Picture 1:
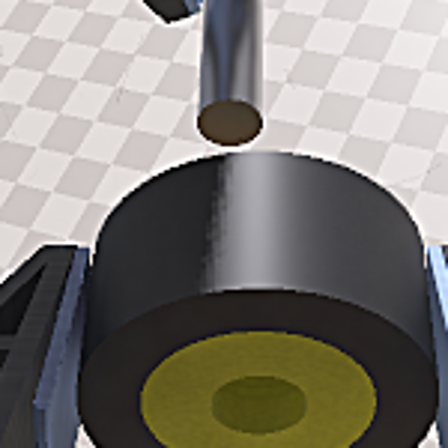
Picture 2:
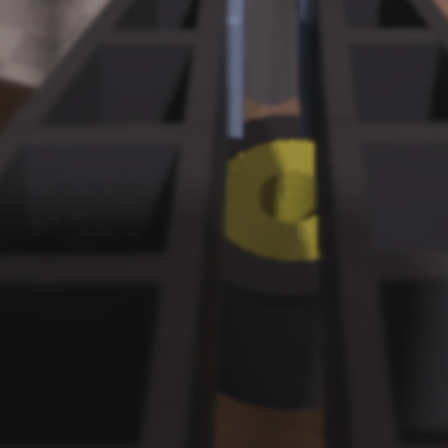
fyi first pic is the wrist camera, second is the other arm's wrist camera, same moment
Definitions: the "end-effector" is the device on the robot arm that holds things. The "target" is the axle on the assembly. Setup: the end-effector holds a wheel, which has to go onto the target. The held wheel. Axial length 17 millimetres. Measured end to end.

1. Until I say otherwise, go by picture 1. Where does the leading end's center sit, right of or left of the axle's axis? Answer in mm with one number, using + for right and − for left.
3.5
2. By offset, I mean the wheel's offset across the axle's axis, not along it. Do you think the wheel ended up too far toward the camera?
No
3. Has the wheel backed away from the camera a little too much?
Yes
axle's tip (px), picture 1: x=229, y=123
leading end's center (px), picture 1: x=260, y=262
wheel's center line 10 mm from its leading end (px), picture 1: x=259, y=340
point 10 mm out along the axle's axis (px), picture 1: x=227, y=188
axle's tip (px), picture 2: x=271, y=85
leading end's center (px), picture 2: x=292, y=196
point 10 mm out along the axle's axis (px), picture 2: x=270, y=151
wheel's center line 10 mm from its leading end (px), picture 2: x=291, y=256
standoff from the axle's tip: 19.3 mm
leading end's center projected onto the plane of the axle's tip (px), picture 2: x=293, y=73
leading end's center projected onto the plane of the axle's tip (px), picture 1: x=261, y=131
